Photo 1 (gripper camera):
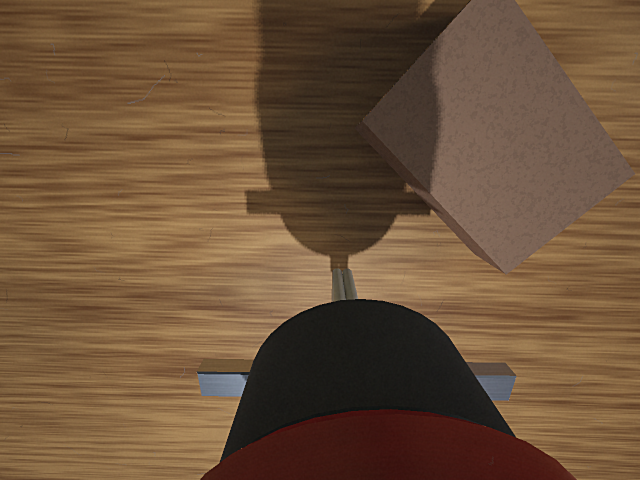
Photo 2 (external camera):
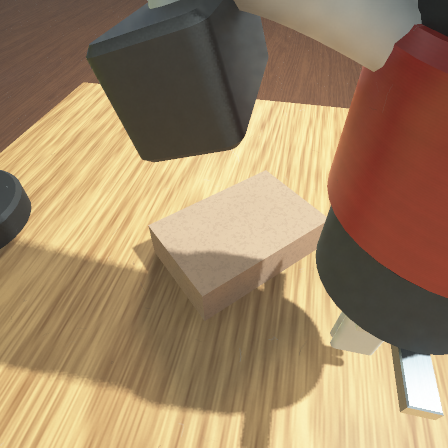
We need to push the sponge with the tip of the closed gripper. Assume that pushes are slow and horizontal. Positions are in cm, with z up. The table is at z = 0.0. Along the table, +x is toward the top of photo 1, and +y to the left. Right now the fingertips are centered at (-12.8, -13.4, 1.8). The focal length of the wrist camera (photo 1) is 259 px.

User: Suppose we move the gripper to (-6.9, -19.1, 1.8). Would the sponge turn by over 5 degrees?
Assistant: No.

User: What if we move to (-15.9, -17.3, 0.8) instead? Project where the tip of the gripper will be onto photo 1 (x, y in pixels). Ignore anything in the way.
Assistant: (404, 324)

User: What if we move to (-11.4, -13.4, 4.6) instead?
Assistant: (346, 285)

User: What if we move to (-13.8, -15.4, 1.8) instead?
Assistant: (377, 301)

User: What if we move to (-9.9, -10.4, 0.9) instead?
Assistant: (283, 226)

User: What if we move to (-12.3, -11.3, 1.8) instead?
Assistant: (301, 276)

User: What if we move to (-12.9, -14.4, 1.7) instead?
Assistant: (360, 286)
